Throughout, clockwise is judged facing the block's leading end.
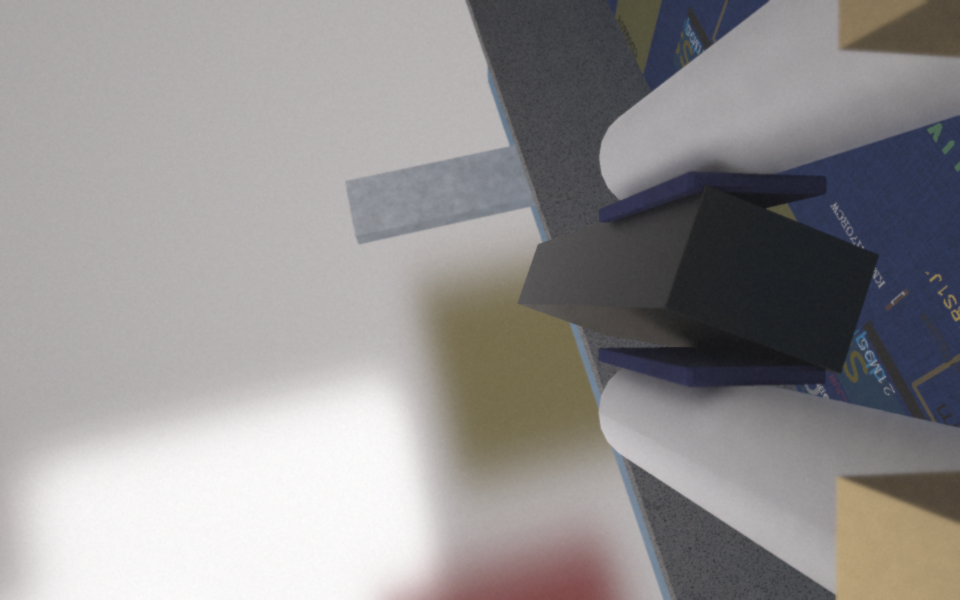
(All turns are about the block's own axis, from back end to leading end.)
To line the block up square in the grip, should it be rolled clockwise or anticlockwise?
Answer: clockwise
